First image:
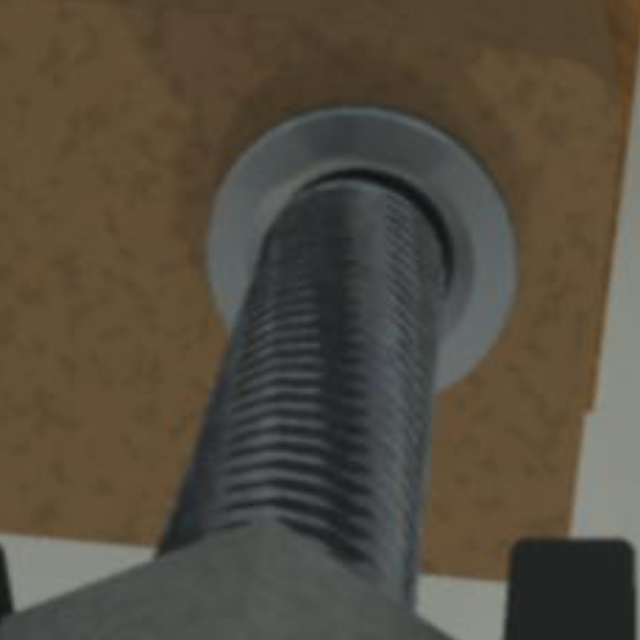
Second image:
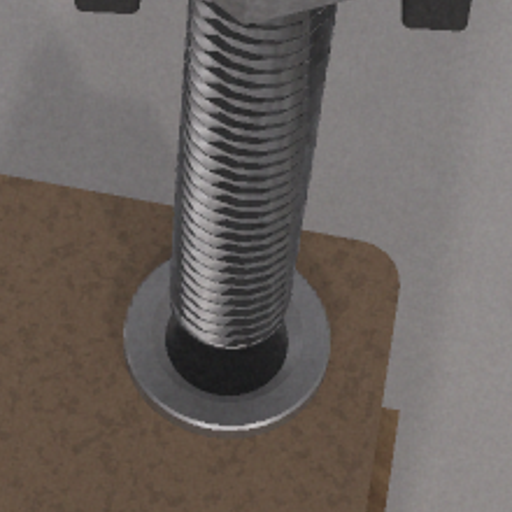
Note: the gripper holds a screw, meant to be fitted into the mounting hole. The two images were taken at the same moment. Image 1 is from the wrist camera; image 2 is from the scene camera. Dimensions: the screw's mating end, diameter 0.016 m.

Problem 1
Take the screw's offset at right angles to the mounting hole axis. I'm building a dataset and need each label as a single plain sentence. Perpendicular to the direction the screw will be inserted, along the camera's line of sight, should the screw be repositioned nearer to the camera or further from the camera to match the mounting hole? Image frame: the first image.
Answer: It should be repositioned further from the camera.
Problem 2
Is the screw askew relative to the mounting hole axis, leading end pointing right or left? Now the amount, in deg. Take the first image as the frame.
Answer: 0.3 degrees left
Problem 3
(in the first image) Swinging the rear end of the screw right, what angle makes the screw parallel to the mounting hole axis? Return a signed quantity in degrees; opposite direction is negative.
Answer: -0.3
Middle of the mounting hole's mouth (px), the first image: (360, 265)
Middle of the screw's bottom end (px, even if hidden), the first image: (352, 267)
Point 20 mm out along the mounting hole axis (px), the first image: (343, 345)
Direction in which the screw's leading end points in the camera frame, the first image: [-0.04, -0.48, 0.88]
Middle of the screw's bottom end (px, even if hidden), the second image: (229, 297)
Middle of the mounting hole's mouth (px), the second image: (227, 333)
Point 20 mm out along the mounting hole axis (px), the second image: (235, 258)
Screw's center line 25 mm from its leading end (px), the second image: (240, 198)
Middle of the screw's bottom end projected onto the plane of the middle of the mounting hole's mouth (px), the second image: (226, 320)
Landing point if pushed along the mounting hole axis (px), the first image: (357, 245)
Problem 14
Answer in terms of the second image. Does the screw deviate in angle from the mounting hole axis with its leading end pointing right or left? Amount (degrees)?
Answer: 0.3 degrees left
